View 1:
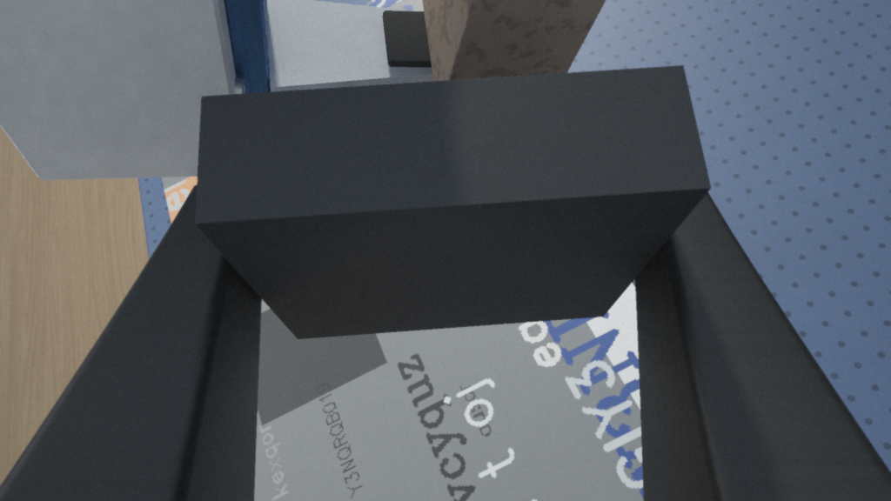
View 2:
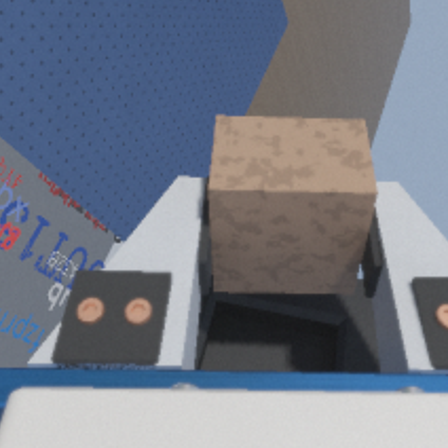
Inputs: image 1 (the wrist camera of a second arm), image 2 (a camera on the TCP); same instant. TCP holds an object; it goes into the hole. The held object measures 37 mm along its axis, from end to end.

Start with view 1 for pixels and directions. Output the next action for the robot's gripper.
Tilt the object's rear end 3 deg to the right, pivoting on its leading end. Roll it 10 deg clockwise, as seen from its rear end. Move the object 11.5 mm to the left and 2.0 mm toward the viewer. Then slide it straight in.
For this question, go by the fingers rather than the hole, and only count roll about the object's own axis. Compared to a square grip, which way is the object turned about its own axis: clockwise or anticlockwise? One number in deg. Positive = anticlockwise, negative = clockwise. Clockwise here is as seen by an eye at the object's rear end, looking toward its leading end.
0
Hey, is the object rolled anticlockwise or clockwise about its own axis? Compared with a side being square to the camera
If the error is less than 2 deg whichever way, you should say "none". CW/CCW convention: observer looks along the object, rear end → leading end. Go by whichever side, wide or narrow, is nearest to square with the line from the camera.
anticlockwise
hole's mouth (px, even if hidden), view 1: (457, 187)
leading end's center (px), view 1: (515, 61)
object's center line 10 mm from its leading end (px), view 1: (506, 14)
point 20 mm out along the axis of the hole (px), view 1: (448, 78)
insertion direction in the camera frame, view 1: [0.07, 0.94, -0.34]
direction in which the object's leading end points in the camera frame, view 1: [0.12, 0.92, -0.37]
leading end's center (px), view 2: (283, 255)
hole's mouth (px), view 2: (270, 347)
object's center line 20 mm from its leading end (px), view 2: (287, 203)
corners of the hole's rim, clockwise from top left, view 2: (216, 296), (340, 321), (332, 406), (193, 376)
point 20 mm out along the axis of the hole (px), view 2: (277, 303)
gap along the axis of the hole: 23.0 mm
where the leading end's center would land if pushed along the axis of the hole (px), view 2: (275, 307)
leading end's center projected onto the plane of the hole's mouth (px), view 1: (531, 184)
